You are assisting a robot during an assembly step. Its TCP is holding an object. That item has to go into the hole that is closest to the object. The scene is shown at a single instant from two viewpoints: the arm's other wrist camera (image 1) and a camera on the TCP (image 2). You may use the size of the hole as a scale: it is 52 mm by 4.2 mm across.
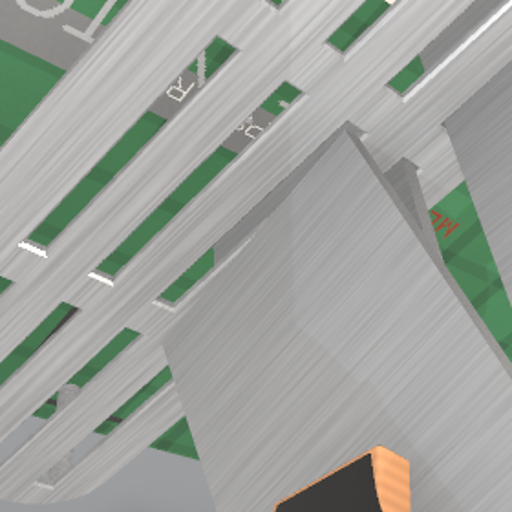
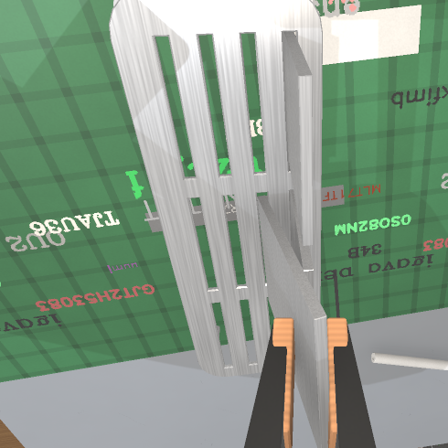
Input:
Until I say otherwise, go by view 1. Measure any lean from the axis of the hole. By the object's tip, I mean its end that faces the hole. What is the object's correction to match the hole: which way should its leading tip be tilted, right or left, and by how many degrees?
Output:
Right, 15 degrees

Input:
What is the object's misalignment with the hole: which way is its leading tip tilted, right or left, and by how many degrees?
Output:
Left, 15 degrees

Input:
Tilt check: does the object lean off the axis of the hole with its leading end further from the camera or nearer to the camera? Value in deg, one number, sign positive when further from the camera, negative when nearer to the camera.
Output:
0

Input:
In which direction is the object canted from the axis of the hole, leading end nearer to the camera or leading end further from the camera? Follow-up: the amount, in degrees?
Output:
0 degrees

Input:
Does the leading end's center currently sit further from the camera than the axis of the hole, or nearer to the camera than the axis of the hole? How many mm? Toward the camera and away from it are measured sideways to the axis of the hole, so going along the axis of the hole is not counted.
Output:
nearer, 0.1 mm

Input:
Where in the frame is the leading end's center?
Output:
(256, 242)

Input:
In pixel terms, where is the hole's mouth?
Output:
(254, 222)

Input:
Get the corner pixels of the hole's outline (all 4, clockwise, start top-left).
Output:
(155, 302), (347, 123), (365, 135), (173, 310)

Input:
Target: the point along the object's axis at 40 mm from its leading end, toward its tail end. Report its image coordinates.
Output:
(347, 434)

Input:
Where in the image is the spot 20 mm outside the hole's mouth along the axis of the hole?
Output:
(263, 312)

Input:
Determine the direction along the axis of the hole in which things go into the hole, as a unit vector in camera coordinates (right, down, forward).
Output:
[-0.17, -0.62, 0.76]

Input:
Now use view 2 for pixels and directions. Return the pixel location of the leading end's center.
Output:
(266, 250)

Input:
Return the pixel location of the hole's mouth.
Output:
(266, 242)

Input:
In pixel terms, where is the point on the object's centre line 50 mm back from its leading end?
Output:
(300, 334)

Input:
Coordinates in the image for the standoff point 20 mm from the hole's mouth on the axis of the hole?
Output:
(268, 277)

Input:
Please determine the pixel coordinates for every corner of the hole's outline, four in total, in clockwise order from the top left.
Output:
(256, 193), (267, 192), (274, 283), (265, 284)

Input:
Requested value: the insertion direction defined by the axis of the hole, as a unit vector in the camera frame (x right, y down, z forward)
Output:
[-0.13, -0.52, 0.84]

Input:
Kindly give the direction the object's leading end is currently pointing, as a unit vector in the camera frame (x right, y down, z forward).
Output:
[-0.31, -0.35, 0.89]

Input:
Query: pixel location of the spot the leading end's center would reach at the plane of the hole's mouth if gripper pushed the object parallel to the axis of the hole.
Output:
(266, 242)

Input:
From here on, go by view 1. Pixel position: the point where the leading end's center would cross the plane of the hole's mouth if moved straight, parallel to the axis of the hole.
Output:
(254, 222)
